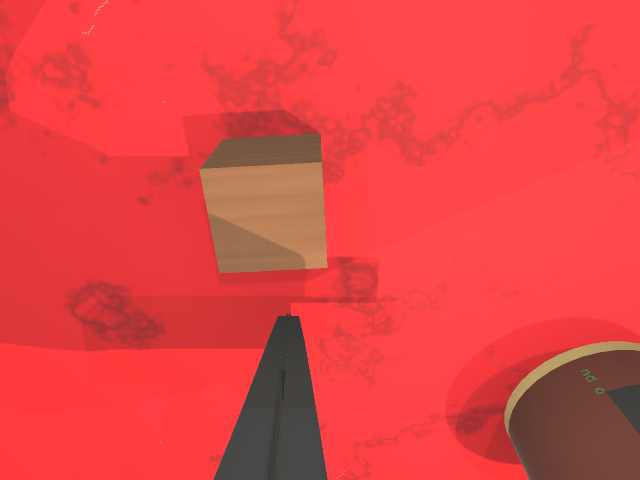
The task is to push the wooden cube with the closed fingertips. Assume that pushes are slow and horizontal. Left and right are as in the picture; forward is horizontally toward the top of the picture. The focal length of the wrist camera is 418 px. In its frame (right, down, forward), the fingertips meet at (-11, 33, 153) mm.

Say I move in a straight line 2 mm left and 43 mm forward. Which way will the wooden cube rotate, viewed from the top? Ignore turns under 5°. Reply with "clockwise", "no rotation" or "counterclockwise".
no rotation

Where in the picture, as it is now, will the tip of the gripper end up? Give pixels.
(277, 223)

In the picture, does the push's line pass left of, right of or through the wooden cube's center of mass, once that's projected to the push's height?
Through it

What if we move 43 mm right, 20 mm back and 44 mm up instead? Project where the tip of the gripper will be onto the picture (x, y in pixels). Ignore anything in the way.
(430, 478)

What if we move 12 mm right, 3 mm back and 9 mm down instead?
(322, 321)
